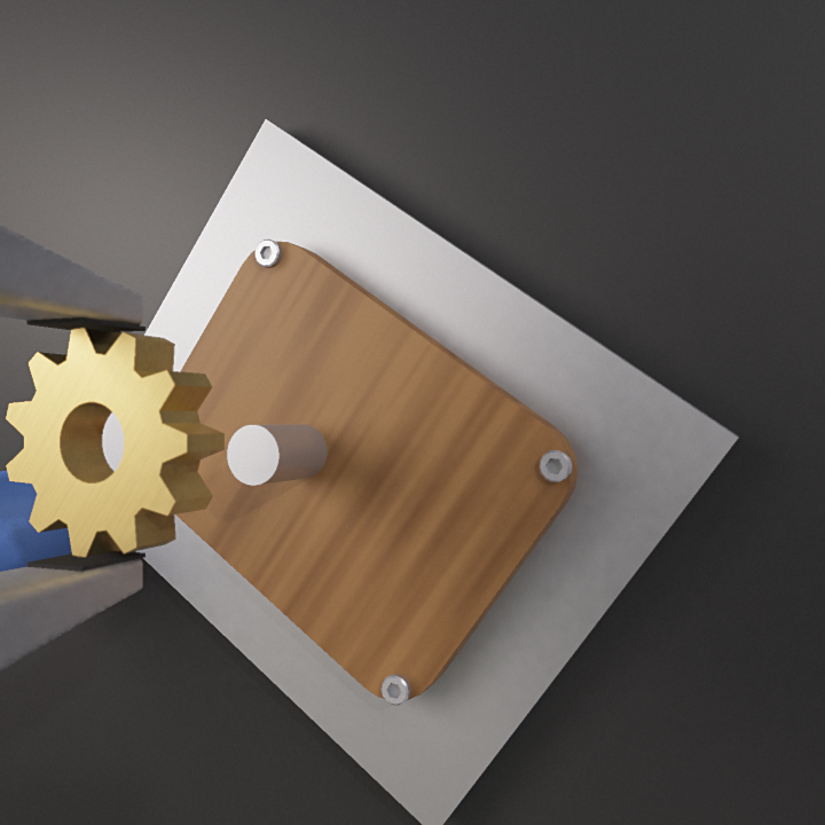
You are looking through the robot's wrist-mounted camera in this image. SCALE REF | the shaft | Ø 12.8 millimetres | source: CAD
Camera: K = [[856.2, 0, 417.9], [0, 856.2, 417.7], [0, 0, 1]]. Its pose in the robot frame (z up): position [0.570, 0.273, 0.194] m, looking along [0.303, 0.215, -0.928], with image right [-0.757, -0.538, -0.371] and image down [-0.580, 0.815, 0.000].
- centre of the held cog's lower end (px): [132, 441]
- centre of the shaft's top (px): [252, 455]
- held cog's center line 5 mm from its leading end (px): [112, 441]
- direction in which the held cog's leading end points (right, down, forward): [0.37, 0.00, 0.93]
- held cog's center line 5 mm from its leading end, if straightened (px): [112, 441]
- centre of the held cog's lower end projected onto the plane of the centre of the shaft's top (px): [250, 436]
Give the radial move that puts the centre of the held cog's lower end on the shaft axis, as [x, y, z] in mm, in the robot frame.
[-2.7, 2.8, 0.0]
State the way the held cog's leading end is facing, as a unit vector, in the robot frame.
[0.00, 0.00, -1.00]
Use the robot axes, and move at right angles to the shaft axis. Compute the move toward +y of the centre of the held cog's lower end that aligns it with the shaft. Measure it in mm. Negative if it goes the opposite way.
2.8
